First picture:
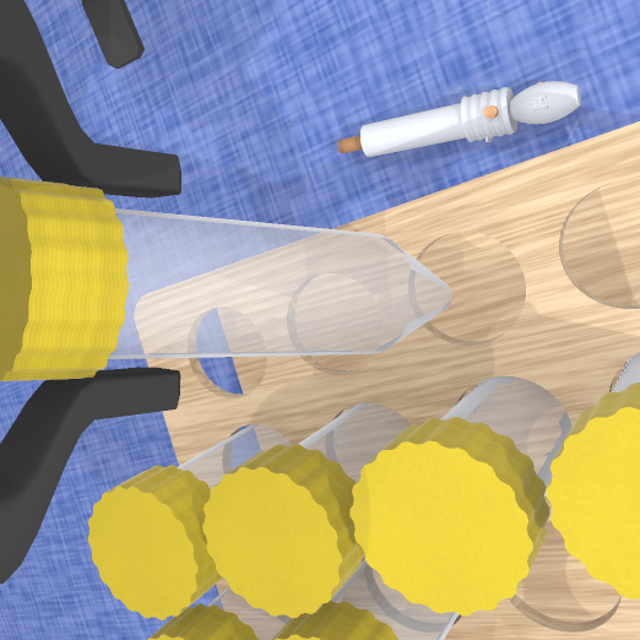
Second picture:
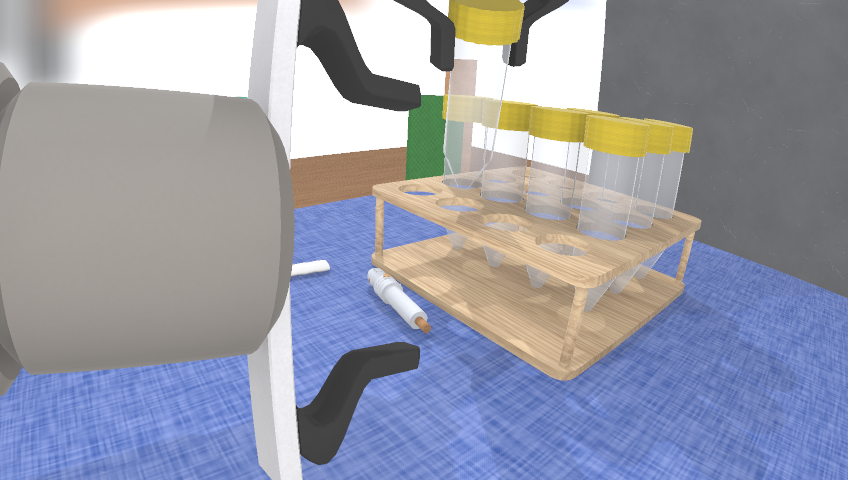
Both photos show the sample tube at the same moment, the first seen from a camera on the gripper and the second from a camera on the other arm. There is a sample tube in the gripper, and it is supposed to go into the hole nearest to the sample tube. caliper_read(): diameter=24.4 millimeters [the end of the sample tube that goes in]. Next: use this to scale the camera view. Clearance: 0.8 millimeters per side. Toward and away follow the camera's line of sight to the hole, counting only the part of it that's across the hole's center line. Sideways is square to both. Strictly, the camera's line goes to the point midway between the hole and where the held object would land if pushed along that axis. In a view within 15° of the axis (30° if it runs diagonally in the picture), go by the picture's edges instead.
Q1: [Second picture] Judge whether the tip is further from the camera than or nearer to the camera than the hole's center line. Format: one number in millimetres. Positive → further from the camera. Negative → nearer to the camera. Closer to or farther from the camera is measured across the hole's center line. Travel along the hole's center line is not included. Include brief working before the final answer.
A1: The second picture: tip at [463, 186], hole at [459, 204]
The first picture: tip at [440, 296], hole at [464, 289]
Let g be the gap along the axis, d the offset away from the second picture's camera, and s the offset to the right in the second picture
s ≈ 1.2 mm
In the second picture it looks 9.3 mm out along the axis: 0.96 g + 0.28 d = 9.3
In the first picture it looks -1.0 mm across the axis (down is positive): 0.84 d + 0.54 s = -1.0
Solving: g = 10.3 mm, d = -2.0 mm
So: -2.0
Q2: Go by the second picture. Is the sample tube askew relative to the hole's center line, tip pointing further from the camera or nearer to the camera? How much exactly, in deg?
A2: 25° further
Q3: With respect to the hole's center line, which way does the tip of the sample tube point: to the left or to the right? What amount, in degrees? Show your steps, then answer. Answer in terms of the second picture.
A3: Tip at [463, 186]
50 mm back along its center line: [474, 102]
If it were straight, that would be at [470, 90]
The difference has a component of 4.8 px to the right
At about 2.1 px/mm, that's 4.8 / 2.1 = 2.3 mm
Its rear end leans asin(2.3 / 50) = 3° that way, so its tip points to the left
So: 3° left
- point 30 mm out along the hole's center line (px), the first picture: [421, 311]
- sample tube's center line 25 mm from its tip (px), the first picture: [356, 293]
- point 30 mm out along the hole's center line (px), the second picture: [463, 148]
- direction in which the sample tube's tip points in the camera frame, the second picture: [-0.05, 0.69, 0.72]
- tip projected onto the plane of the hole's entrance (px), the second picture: [461, 205]
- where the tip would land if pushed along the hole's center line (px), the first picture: [454, 289]
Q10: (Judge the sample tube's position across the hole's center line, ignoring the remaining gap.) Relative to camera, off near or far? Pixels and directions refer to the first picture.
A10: Far
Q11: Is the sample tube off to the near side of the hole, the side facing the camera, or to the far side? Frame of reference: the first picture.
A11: far
